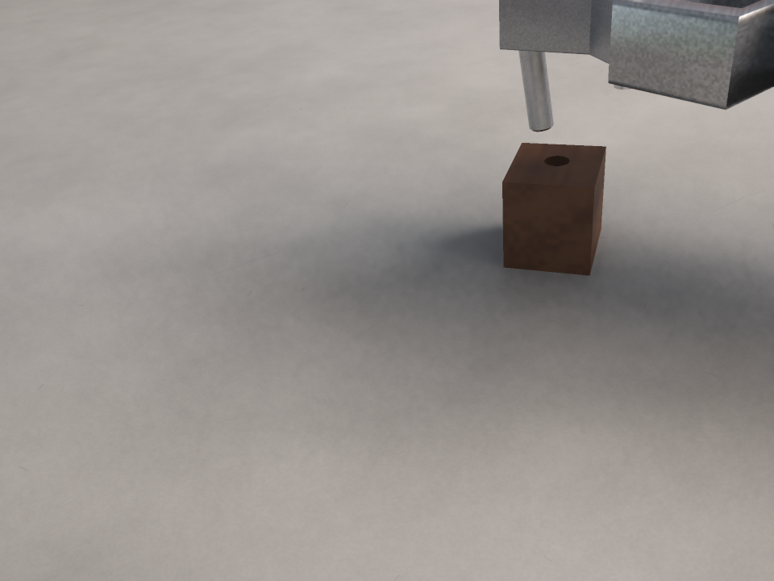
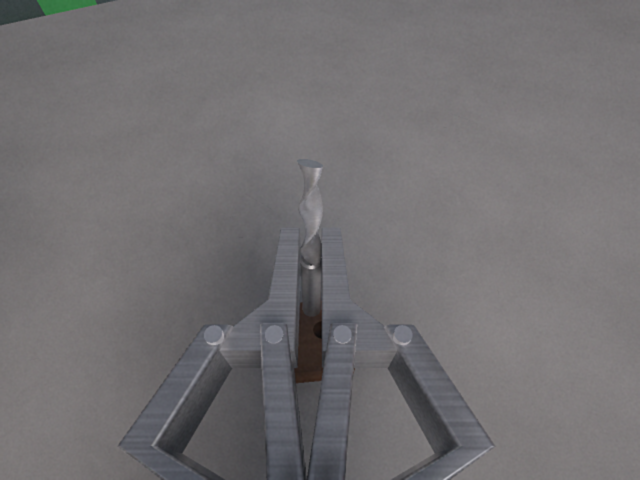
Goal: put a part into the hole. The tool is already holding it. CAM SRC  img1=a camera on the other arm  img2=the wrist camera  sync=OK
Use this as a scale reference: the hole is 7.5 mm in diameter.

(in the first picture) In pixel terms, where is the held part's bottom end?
x=541, y=128
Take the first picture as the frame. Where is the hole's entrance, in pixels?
x=556, y=160
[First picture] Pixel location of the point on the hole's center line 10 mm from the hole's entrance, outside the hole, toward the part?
x=557, y=129
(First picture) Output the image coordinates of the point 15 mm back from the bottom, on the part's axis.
x=535, y=77
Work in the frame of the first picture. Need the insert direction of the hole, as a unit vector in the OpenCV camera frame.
[0.09, 0.84, 0.53]
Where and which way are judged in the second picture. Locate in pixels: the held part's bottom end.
x=311, y=309
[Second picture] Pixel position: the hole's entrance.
x=322, y=329
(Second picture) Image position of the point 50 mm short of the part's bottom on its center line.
x=310, y=214
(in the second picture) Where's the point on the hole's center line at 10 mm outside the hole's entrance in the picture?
x=322, y=320
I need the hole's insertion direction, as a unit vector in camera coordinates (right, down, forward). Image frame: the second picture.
[0.00, 0.57, 0.82]
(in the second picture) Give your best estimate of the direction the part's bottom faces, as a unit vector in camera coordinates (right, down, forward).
[-0.01, 0.68, 0.73]
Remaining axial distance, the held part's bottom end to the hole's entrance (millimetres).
11.6 mm
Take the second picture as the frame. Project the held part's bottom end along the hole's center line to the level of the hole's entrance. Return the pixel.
x=312, y=321
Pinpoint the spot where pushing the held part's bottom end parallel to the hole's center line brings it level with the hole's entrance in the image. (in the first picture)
x=541, y=165
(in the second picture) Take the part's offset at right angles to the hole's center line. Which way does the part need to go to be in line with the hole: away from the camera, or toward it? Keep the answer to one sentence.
It needs to go toward the camera.
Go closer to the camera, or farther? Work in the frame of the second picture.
Closer.
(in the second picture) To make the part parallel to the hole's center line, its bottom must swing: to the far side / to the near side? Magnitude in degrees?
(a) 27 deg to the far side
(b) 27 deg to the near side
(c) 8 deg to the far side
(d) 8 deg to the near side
c
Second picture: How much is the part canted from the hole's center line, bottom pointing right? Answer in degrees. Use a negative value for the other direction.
-1
